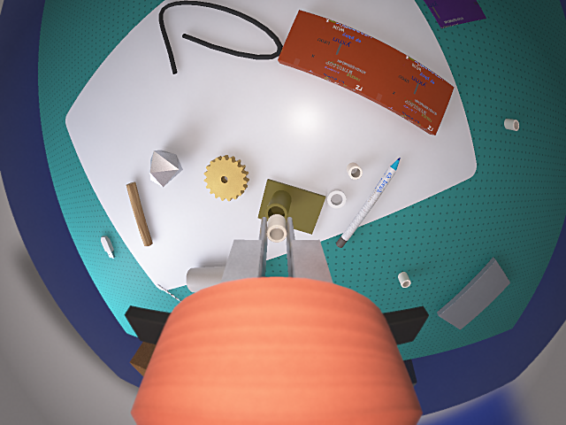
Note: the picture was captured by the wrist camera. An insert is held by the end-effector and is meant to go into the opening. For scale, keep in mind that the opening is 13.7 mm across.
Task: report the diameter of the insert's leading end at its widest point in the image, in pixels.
18 px

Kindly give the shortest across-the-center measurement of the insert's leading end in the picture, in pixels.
16 px

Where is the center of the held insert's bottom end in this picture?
(276, 222)

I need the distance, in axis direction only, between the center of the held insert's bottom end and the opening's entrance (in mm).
34.1 mm

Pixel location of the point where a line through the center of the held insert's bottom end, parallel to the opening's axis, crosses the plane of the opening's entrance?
(283, 203)

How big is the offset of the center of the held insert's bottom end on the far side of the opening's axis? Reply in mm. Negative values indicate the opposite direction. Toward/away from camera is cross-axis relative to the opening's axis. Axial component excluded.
-10.8

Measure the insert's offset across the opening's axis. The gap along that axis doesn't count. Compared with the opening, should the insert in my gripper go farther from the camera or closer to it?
It should go farther from the camera.

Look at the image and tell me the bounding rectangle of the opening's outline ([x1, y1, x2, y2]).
[267, 206, 284, 221]

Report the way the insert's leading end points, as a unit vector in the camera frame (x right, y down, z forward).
[0.00, -0.40, 0.92]

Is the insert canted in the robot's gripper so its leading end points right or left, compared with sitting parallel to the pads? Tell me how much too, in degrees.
0 degrees

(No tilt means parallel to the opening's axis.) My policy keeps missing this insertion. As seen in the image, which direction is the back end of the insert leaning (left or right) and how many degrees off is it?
Right, 8 degrees

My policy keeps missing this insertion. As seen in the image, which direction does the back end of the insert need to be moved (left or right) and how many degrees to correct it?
Left, 8 degrees

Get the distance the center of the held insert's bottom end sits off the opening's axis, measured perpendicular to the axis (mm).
11.1 mm
